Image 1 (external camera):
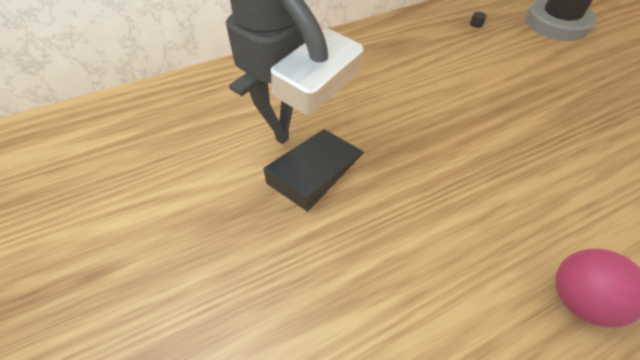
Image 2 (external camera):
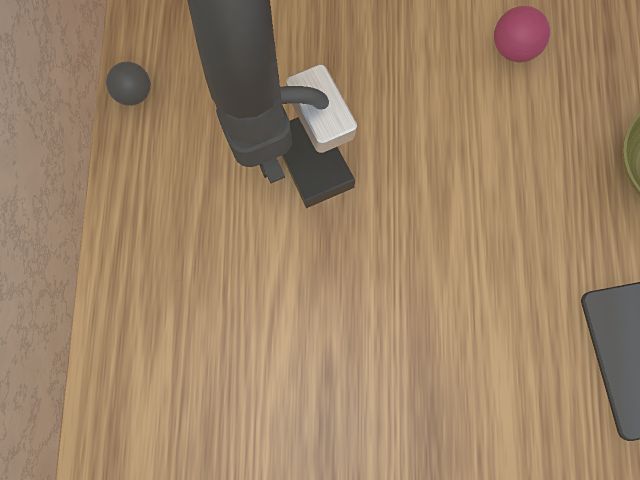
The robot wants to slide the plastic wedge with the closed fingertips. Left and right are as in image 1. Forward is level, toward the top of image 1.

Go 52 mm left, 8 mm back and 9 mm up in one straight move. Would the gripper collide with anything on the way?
No
